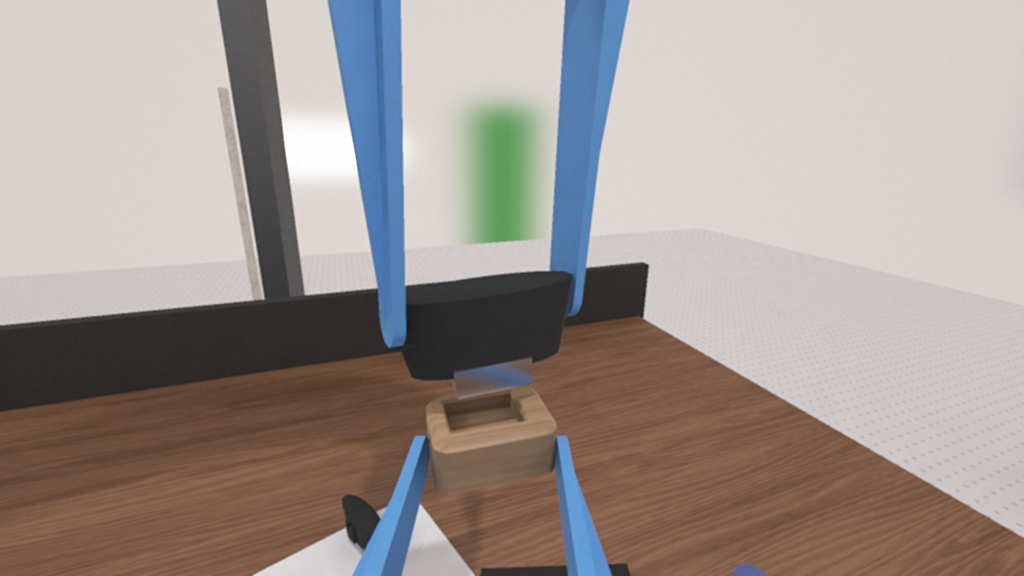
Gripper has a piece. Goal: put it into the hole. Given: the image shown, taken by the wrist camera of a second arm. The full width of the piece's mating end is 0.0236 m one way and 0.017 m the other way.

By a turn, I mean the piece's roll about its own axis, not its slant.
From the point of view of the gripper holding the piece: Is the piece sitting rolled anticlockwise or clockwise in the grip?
Clockwise

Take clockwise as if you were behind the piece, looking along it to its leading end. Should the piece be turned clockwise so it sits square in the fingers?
No

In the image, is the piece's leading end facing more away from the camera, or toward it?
Away

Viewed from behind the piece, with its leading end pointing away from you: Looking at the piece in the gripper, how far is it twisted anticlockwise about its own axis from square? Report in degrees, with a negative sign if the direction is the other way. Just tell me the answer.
-14
